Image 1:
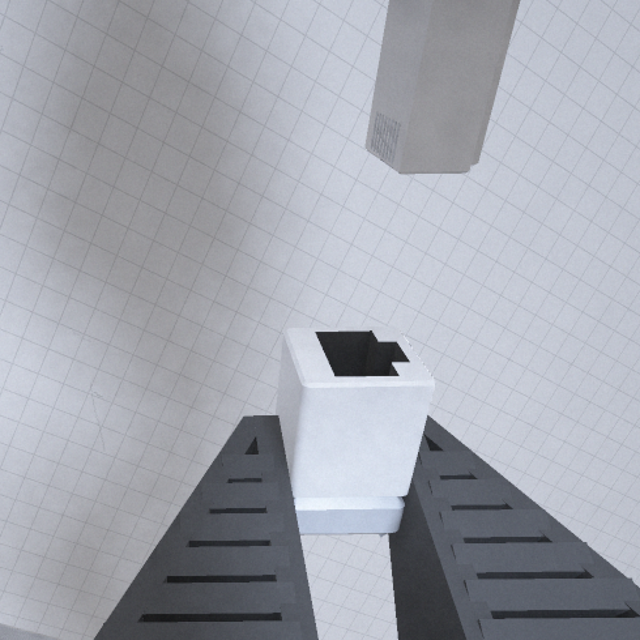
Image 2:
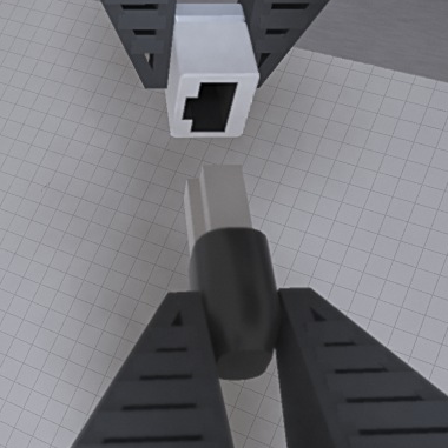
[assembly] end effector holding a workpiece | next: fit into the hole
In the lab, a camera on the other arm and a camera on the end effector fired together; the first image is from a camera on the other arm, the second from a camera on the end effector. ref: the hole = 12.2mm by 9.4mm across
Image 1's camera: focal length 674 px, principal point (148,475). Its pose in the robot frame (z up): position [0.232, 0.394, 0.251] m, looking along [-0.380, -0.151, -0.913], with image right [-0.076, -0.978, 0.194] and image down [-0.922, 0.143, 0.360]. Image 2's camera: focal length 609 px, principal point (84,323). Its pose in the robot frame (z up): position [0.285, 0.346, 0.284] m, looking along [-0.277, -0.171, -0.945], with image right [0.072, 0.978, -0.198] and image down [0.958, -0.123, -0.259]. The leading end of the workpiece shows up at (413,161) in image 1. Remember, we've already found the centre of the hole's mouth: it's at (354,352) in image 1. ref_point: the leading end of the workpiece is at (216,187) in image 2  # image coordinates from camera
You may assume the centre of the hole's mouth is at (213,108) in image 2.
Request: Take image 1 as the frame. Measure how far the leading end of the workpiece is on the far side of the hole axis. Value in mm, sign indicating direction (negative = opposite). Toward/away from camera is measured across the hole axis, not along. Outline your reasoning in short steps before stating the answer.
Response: Image 1: leading end at (413,161), hole at (354,352)
Image 2: leading end at (216,187), hole at (213,108)
Let g be the gap along the axis, d the offset away from image 1's camera, and s the offset to the right in image 1
s ≈ 2.5 mm
In image 1 it looks 19.3 mm out along the axis: 0.91 g + 0.42 d - 0.01 s = 19.3
In image 2 it looks -2.0 mm across the axis (right is positive): -0.6 d - 0.8 s = -2.0
Solving: g = 21.2 mm, d = 0.0 mm
Answer: 0.0
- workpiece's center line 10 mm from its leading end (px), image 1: (437,43)
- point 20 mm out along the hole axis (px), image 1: (384,175)
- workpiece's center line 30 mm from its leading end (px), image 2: (237,333)
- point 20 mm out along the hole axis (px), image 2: (227,184)
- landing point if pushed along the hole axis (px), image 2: (201,104)
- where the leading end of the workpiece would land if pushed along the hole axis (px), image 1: (376,355)

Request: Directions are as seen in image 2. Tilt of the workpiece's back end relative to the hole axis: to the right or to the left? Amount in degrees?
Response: left, 1°

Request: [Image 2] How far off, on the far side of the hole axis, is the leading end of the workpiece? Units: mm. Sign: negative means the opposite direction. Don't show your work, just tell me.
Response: -1.6

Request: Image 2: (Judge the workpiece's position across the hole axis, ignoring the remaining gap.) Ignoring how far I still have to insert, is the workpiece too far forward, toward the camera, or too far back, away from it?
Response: It's too far forward.
